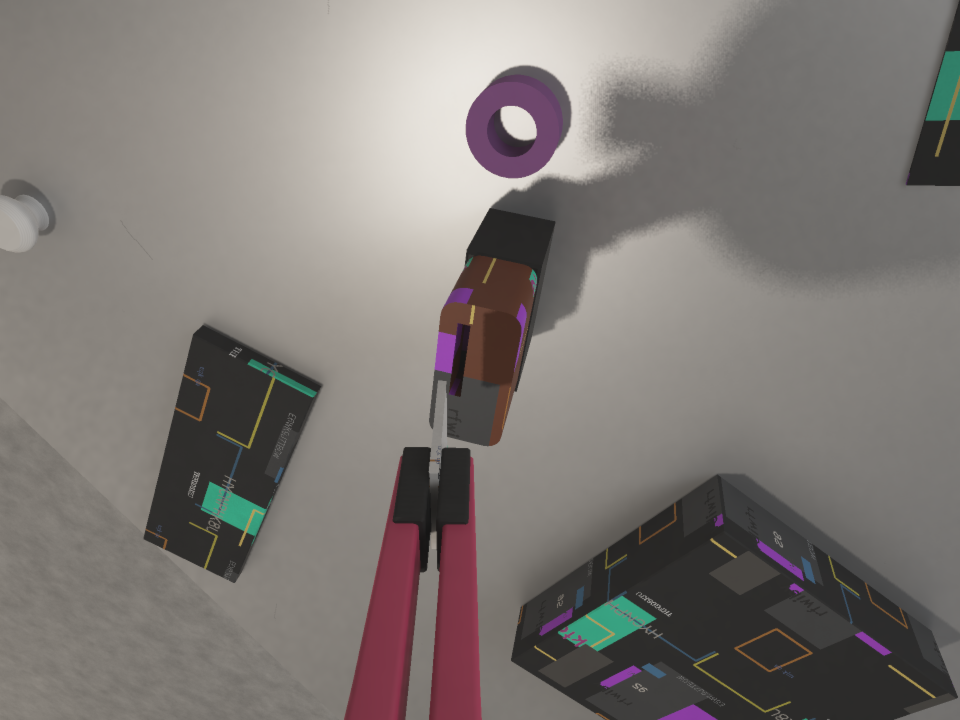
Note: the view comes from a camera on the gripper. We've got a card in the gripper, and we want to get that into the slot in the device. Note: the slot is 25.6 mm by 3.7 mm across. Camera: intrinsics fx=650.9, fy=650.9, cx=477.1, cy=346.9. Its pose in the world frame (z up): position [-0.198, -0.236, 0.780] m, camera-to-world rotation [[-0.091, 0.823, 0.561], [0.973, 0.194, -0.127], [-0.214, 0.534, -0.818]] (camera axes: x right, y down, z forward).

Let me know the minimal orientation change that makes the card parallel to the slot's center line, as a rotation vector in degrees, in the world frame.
[12, 0, 0]
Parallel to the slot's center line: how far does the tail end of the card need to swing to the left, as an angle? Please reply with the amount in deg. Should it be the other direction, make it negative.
11
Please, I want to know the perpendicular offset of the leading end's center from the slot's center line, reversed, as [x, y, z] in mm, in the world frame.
[-0.2, -1.9, 0.0]
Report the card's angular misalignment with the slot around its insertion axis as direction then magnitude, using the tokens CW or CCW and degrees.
CCW 6
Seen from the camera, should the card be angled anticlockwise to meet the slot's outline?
No
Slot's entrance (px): (459, 361)
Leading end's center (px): (442, 417)
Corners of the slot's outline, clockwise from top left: (457, 323), (470, 325), (460, 397), (448, 394)
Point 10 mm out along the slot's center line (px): (450, 381)
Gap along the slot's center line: 25.3 mm
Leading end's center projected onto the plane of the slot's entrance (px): (465, 363)
